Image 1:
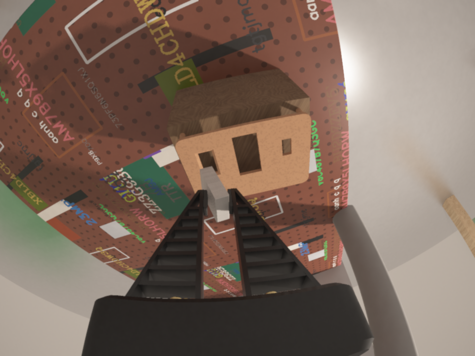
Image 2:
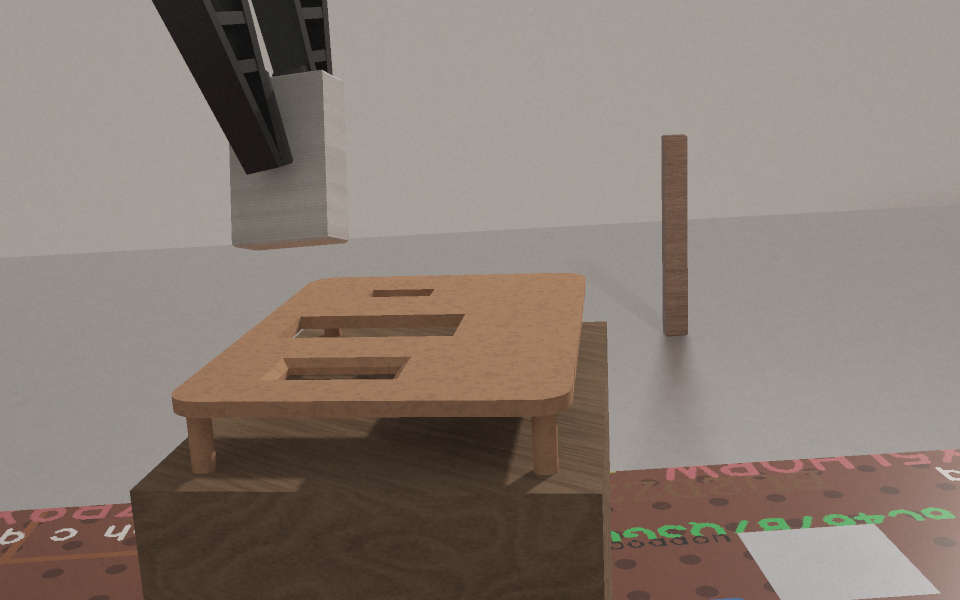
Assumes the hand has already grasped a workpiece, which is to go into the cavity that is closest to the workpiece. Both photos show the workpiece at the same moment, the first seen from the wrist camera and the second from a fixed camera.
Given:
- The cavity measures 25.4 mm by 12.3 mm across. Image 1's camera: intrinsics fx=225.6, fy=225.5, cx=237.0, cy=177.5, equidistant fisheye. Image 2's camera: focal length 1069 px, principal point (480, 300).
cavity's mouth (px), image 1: (208, 164)
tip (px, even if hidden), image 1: (206, 179)
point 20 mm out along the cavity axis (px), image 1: (209, 179)
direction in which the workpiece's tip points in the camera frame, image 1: [-0.40, -0.57, 0.72]
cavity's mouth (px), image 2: (337, 368)
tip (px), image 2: (290, 245)
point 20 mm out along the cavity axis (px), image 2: (329, 277)
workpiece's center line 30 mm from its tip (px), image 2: (286, 104)
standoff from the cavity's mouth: 27.2 mm
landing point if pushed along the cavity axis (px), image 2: (301, 368)
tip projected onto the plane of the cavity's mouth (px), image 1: (205, 157)
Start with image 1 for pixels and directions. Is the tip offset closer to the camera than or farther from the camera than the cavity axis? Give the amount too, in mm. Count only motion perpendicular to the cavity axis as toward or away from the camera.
closer, 7.6 mm
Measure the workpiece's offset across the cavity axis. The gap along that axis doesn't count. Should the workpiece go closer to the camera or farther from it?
Farther
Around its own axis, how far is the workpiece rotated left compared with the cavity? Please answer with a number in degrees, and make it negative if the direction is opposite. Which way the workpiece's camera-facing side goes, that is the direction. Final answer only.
-12
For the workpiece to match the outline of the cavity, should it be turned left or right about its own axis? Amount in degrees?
left, 12°
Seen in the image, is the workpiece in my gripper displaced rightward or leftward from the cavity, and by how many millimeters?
Leftward, 2.0 mm
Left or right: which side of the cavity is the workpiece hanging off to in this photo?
left
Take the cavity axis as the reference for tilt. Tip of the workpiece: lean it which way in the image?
Right
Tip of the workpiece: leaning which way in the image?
Left
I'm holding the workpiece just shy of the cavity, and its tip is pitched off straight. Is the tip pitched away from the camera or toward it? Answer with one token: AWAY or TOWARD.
AWAY
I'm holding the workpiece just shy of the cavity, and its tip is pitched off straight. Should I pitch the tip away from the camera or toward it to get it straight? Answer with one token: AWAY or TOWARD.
TOWARD
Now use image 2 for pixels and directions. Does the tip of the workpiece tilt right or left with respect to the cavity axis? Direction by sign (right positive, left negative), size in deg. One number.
-3
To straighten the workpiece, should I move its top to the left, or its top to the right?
Top to the left
